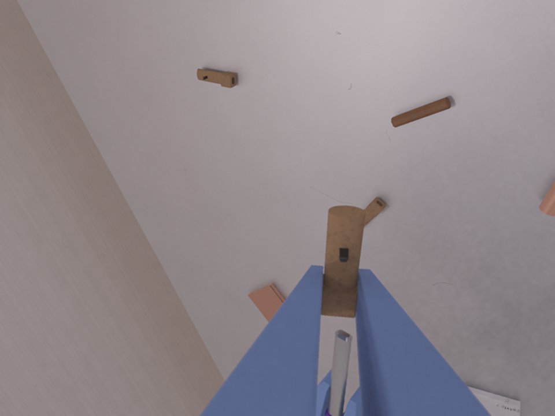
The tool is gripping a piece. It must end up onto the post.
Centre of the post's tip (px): [343, 333]
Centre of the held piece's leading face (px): [337, 307]
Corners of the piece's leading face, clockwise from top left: [321, 296], [354, 299], [355, 318], [320, 315]
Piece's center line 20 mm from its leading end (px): [342, 256]
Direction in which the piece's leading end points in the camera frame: [0.01, 0.82, 0.58]
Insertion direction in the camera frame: [0.01, 0.82, 0.58]
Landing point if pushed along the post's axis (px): [336, 324]
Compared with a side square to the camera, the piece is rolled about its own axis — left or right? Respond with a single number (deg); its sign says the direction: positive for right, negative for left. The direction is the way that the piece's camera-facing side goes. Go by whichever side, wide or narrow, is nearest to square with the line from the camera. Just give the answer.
3.1
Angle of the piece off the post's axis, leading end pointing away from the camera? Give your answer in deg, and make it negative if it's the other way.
0.0
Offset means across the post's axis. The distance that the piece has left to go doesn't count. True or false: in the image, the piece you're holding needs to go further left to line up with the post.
False
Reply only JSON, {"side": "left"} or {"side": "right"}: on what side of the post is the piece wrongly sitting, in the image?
{"side": "left"}
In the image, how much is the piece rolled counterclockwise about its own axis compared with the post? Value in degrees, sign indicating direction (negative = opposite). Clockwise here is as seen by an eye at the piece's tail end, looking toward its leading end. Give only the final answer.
32.0
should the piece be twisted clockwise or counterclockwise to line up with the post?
clockwise
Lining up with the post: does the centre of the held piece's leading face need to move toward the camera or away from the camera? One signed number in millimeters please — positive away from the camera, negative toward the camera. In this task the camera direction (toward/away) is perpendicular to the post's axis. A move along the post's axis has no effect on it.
-3.3
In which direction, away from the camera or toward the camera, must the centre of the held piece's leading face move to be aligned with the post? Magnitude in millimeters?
Toward, 3.3 mm
